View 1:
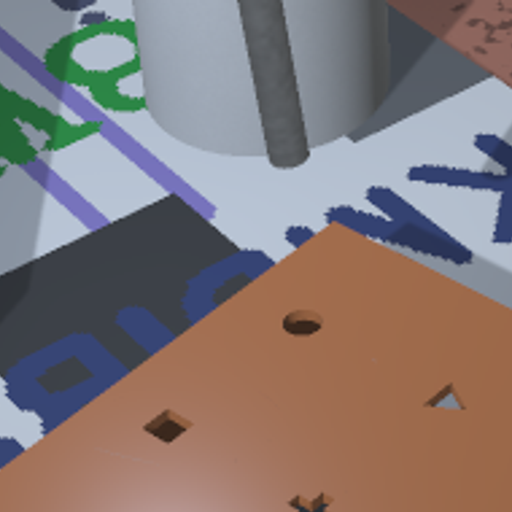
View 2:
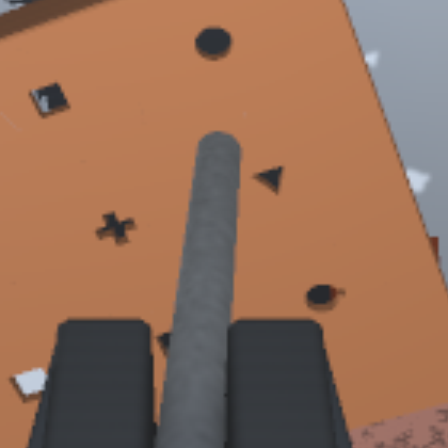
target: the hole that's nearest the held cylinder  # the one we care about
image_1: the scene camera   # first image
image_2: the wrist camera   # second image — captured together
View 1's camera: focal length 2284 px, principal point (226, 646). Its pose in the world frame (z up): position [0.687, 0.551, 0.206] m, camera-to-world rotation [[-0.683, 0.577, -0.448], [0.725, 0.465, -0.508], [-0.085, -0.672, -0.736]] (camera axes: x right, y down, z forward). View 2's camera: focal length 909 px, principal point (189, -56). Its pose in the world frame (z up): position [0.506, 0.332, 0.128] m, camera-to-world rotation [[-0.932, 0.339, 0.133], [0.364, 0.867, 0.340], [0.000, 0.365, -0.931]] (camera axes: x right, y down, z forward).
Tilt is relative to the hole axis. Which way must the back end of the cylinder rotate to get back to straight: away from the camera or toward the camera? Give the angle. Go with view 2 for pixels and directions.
Away from the camera, 2°

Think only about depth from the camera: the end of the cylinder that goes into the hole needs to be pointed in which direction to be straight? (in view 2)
Toward the camera

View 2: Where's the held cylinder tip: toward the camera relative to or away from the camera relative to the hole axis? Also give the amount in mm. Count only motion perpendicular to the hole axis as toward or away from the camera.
0 mm

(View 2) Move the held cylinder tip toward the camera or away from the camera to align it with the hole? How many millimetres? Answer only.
0 mm
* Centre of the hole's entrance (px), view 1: (302, 322)
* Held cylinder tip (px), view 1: (289, 156)
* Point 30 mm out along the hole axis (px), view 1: (287, 128)
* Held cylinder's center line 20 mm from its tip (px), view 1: (262, 14)
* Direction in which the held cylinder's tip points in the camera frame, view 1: [0.17, 0.66, 0.73]
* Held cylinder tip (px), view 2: (219, 150)
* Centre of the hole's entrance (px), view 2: (213, 43)
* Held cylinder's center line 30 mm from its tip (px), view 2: (199, 352)
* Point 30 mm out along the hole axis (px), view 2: (220, 172)
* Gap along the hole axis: 26 mm
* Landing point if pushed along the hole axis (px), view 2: (213, 43)
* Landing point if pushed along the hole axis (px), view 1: (301, 322)
